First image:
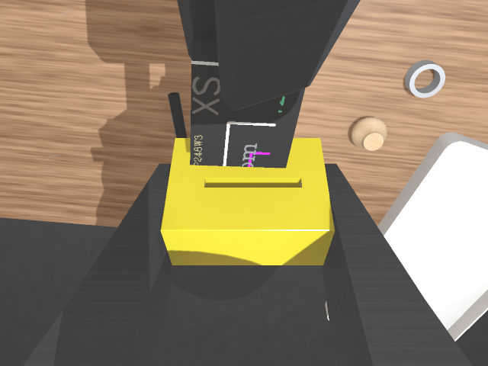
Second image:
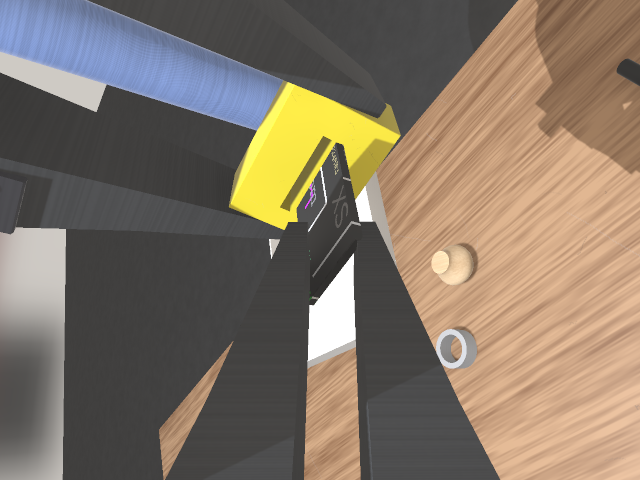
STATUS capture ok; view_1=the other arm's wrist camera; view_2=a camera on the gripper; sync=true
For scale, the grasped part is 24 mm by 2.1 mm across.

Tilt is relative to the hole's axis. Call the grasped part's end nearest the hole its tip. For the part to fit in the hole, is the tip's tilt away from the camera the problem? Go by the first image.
No

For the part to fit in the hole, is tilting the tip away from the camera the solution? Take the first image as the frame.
Yes

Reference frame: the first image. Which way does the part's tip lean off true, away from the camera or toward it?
Toward

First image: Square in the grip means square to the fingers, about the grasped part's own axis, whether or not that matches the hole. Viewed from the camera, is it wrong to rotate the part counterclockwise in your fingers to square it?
No

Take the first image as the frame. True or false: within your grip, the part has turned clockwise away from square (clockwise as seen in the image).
True

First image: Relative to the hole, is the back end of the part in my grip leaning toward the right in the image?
Yes

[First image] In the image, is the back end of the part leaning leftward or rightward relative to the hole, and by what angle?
Rightward, 7°

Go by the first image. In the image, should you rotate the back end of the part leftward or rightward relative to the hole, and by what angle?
Leftward, 7°

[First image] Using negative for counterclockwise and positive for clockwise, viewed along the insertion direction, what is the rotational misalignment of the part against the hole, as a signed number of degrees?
-4°

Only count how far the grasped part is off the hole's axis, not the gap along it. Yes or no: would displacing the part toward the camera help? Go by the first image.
Yes

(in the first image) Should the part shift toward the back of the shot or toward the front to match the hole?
Toward the front

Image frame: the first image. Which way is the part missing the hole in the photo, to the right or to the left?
It's missing it to the left.

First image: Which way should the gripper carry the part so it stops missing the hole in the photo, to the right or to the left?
It should carry it to the right.

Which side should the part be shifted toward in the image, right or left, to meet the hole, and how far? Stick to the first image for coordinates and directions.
Right, 3.7 mm
